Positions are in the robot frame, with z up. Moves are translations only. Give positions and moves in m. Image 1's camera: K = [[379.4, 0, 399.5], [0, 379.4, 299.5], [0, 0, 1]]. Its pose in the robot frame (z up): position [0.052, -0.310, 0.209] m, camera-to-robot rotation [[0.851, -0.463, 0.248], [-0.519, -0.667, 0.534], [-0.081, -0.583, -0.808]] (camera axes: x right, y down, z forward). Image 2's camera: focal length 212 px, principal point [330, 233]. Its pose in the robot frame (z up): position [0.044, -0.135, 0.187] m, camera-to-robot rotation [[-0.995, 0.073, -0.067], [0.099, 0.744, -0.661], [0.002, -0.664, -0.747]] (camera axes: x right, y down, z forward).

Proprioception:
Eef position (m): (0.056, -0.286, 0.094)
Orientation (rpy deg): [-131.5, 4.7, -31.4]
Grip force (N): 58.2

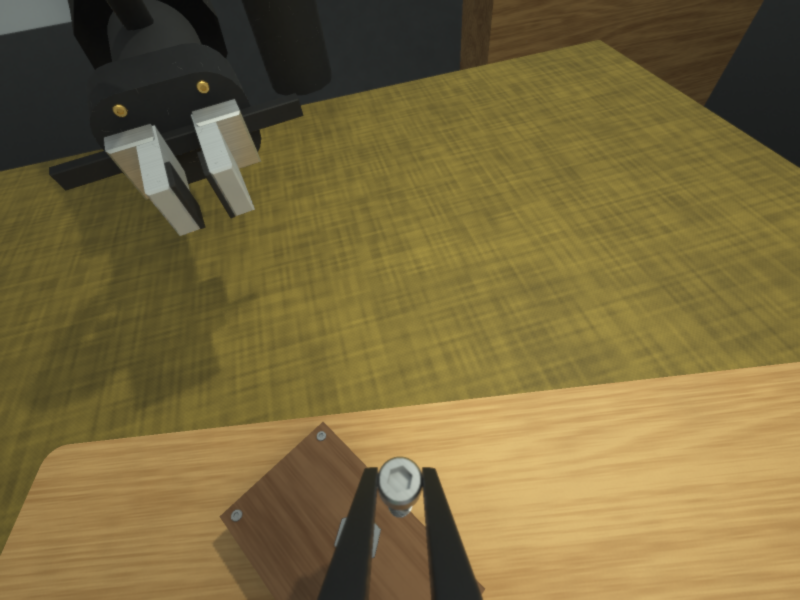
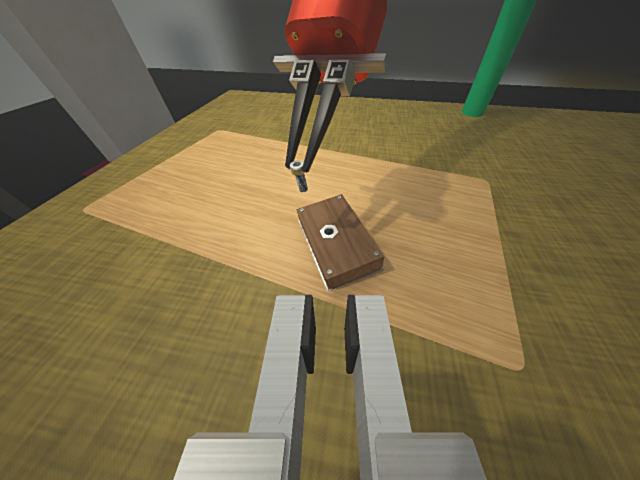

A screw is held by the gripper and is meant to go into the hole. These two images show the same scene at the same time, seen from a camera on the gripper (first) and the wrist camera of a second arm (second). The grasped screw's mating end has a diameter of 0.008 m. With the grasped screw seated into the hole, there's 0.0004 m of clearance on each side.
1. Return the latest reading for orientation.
[-131.5, 4.7, -31.4]
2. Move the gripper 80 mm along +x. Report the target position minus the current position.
(0.080, 0.000, 0.000)
